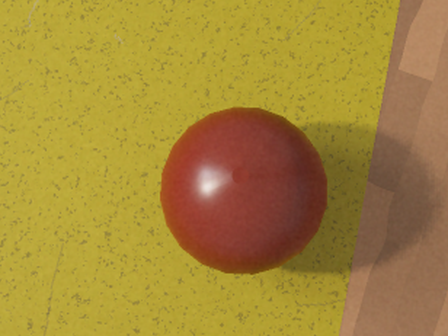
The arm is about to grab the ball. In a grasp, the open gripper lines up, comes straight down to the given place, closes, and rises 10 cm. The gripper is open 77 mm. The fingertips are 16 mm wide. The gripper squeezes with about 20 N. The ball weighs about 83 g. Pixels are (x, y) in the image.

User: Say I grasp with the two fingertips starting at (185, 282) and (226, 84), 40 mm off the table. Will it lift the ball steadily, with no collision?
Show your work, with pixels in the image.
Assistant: Way in: clear.
The fingers overlap it by 24 mm from their tips.
Width at the pads: 59 mm
Once gripped, the pads press on it about 15° from head-on.
Weight: about 83 g
Center of mass: (244, 190), 14 mm horizontally from the middle of where it's gripped
The pads can hold that.
Answer: Yes.
